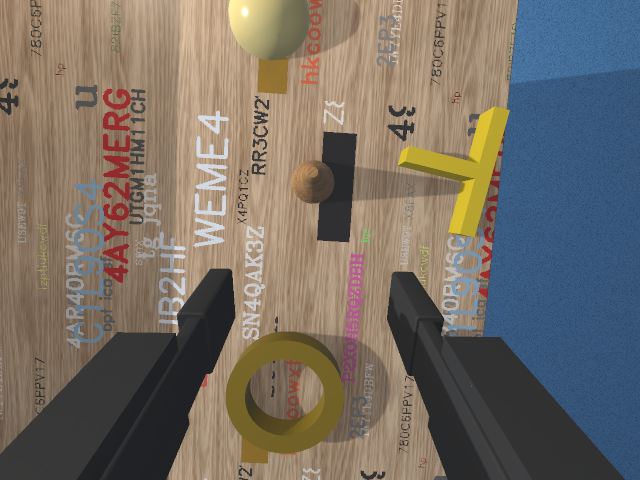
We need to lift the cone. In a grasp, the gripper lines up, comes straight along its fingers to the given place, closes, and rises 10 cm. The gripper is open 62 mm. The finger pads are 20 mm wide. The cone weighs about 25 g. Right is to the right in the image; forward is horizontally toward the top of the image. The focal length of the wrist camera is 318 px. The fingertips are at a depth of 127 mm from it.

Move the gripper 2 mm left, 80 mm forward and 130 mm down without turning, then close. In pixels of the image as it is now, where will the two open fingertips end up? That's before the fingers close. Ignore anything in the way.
(270, 152) and (349, 154)

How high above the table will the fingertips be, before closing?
59 mm

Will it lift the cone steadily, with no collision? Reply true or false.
false
